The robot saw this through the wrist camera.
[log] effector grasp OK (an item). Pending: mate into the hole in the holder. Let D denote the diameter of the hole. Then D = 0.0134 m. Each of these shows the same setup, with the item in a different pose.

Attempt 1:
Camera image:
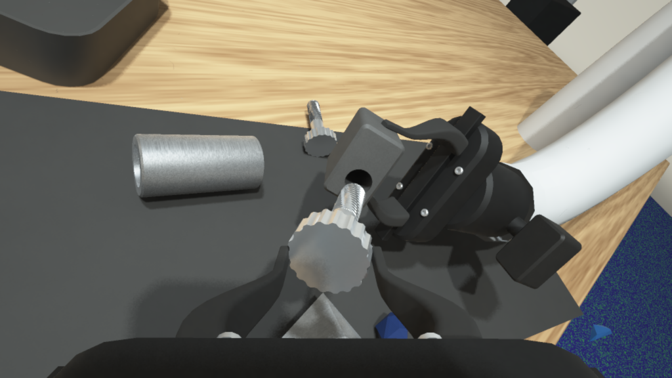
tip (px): (353, 194)
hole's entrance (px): (358, 182)

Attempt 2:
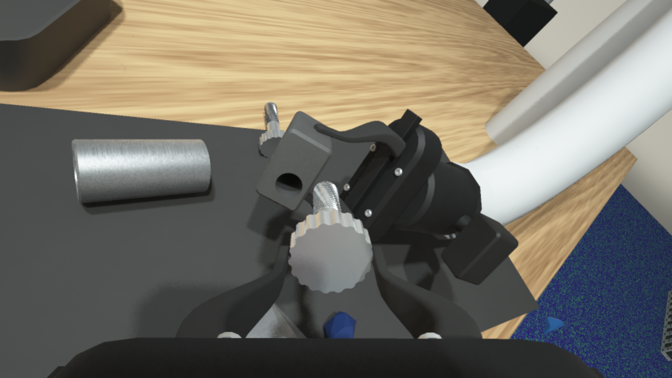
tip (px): (325, 192)
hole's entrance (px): (288, 185)

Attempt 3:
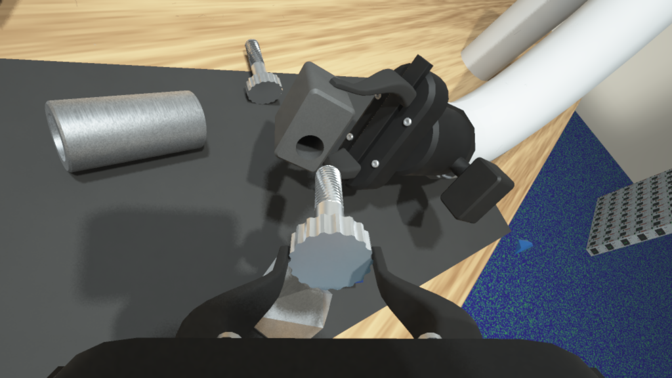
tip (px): (327, 175)
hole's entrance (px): (310, 147)

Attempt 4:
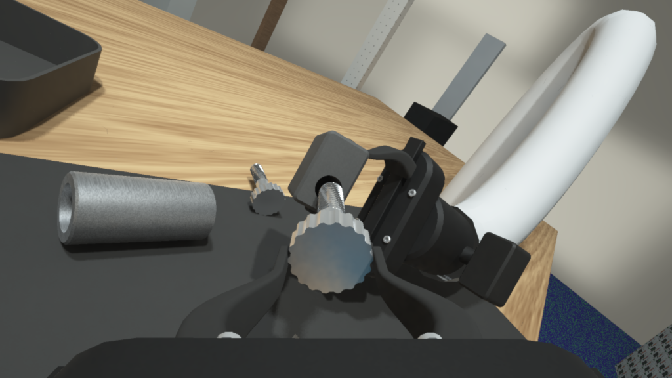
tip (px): (331, 193)
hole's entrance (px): (328, 189)

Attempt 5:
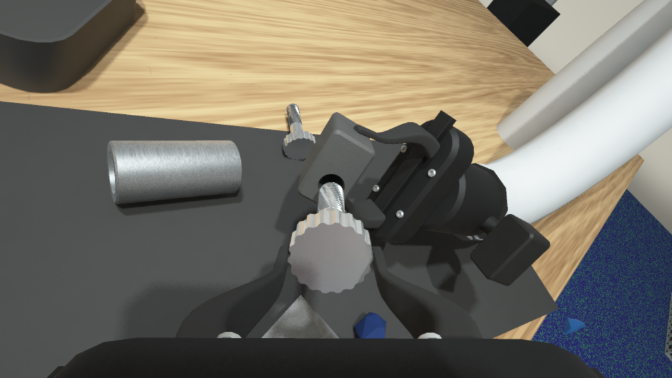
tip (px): (331, 193)
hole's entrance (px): (331, 186)

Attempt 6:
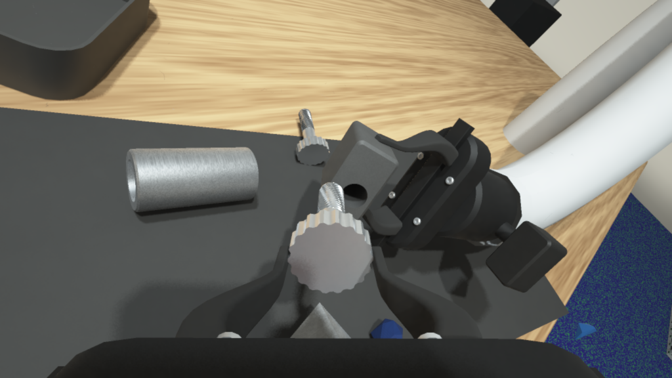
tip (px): (331, 193)
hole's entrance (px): (354, 195)

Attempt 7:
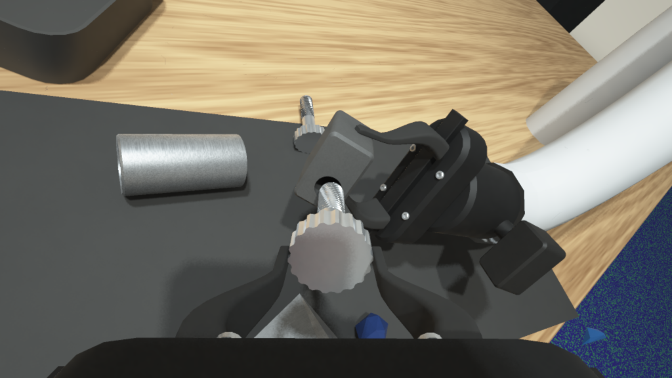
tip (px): (331, 193)
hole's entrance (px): (328, 188)

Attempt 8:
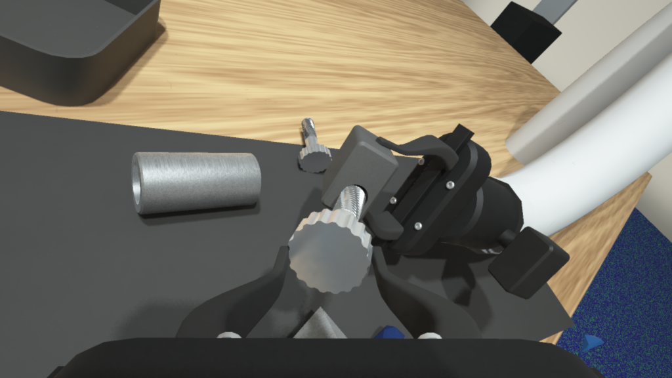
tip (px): (353, 196)
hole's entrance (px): (354, 196)
